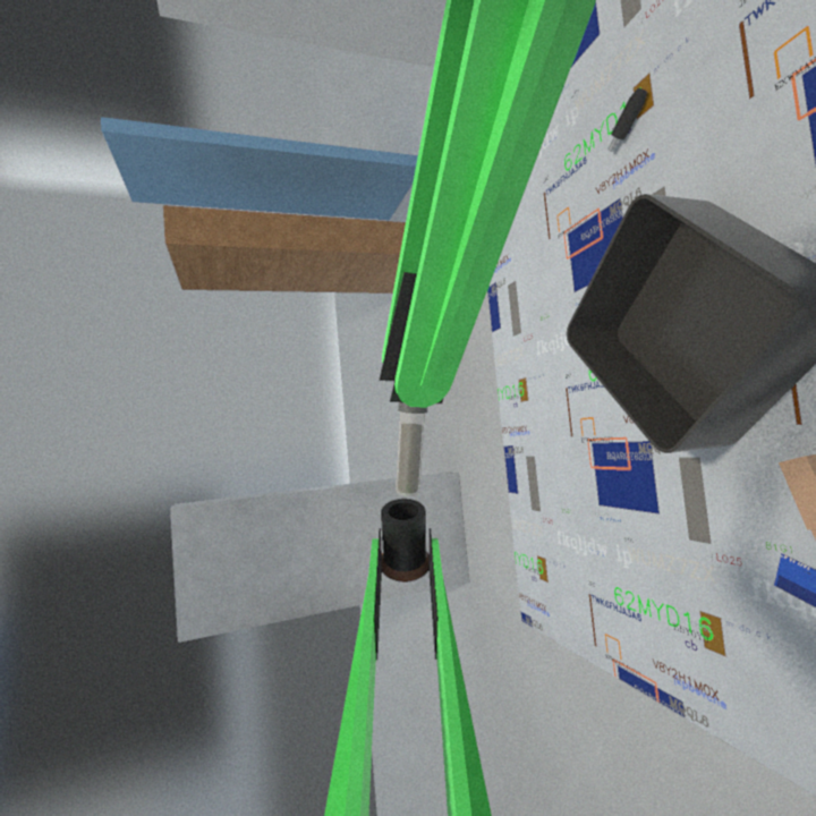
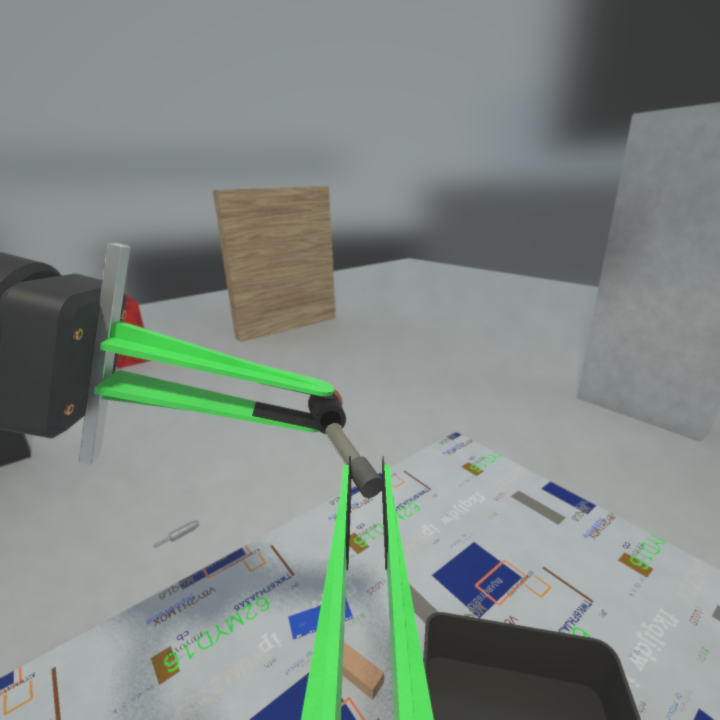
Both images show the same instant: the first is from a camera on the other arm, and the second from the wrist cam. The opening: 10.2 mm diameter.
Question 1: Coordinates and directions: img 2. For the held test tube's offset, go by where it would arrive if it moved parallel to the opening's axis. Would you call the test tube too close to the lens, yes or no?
No

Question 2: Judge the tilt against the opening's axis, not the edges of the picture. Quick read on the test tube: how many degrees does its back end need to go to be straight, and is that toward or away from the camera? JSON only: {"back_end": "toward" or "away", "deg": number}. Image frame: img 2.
{"back_end": "toward", "deg": 13}

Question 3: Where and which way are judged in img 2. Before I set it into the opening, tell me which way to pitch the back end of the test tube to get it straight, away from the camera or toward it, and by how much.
Toward the camera by 13°

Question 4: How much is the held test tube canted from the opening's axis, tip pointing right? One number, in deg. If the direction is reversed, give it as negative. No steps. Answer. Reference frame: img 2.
-11

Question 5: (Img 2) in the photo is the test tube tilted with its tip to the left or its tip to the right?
left

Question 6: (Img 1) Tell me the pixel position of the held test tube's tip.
[407, 493]

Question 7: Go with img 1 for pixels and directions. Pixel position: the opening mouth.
[403, 511]

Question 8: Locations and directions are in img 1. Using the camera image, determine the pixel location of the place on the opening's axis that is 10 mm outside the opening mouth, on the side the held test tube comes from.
[402, 485]

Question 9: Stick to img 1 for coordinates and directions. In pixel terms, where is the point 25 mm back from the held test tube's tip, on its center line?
[412, 419]

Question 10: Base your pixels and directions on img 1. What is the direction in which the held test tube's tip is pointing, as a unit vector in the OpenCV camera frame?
[-0.06, 0.99, 0.13]

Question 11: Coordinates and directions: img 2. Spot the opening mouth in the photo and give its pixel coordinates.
[330, 420]

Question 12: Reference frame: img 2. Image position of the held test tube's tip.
[332, 429]

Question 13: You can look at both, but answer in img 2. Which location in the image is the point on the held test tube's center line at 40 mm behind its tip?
[370, 485]

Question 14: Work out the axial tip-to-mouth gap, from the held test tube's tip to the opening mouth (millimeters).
6.7 mm

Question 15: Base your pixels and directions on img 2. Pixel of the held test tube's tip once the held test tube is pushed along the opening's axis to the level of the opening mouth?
[330, 423]

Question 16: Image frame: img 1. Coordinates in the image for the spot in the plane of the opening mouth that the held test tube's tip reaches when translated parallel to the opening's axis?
[408, 509]
